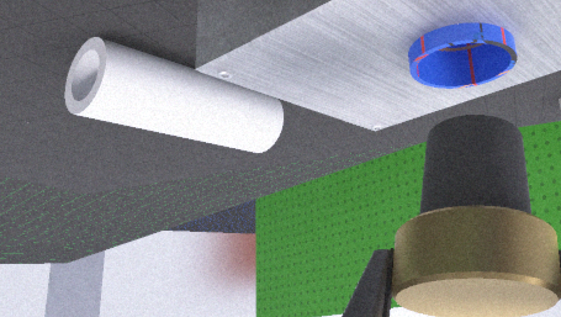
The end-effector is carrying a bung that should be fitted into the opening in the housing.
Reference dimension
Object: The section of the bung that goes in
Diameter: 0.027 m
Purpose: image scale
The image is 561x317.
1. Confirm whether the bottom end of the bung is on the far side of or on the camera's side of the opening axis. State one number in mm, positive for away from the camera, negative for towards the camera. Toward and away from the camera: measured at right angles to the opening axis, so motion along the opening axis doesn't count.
-5

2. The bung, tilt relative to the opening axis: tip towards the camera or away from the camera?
Away

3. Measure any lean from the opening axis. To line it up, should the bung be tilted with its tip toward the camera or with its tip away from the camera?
Tilt it 15° with its tip toward the camera.

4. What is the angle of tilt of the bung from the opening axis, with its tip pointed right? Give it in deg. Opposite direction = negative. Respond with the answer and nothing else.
6

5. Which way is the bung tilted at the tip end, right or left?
Right

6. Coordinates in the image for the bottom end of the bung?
(474, 141)

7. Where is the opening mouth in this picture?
(463, 66)

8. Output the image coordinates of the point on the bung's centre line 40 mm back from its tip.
(476, 294)

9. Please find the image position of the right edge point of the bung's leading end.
(522, 139)

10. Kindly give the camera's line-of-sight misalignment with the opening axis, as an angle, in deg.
65°

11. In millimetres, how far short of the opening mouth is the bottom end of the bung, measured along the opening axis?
24 mm

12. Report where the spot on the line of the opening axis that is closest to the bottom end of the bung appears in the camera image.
(474, 147)
